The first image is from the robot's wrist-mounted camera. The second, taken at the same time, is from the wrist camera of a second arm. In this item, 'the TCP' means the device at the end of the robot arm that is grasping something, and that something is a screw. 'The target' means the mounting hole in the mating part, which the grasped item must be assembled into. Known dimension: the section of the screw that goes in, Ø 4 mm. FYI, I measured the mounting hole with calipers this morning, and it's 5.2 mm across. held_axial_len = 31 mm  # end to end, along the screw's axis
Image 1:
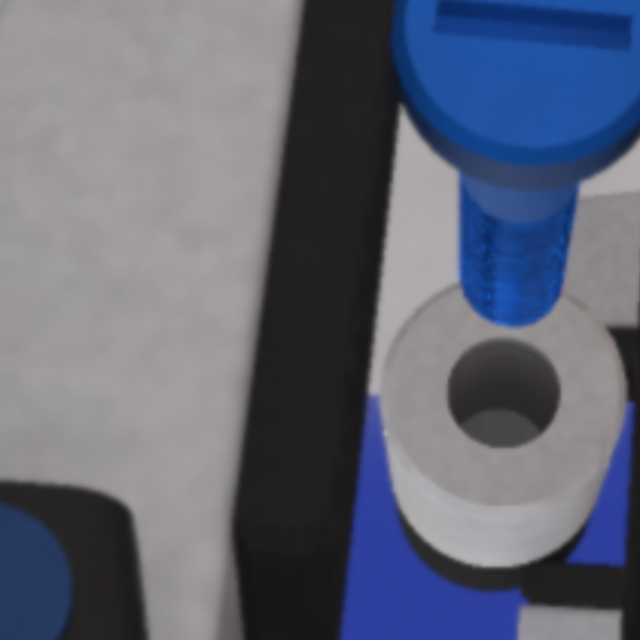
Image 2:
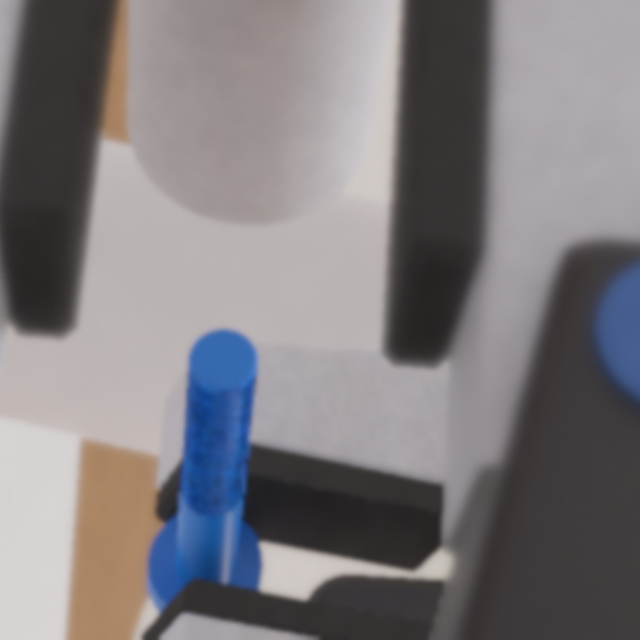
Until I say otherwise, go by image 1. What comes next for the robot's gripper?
It's lined up and straight, so slide it straight in.
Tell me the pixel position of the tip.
(511, 277)
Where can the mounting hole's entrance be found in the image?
(503, 392)
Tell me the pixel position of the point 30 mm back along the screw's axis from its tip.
(532, 38)
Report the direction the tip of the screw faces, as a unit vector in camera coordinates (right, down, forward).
[-0.11, 0.23, 0.97]
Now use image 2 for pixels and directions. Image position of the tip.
(223, 358)
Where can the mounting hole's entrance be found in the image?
(249, 125)
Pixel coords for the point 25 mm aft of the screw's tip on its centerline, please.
(207, 543)
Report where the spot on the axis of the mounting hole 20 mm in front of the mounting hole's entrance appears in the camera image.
(230, 333)
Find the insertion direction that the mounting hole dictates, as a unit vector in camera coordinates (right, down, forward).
[0.11, -0.61, -0.79]
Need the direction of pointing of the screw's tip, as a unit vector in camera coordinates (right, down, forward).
[0.11, -0.61, -0.79]
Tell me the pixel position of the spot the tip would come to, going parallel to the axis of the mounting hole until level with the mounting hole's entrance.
(244, 123)
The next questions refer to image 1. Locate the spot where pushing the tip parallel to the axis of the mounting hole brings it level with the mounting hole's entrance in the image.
(502, 386)
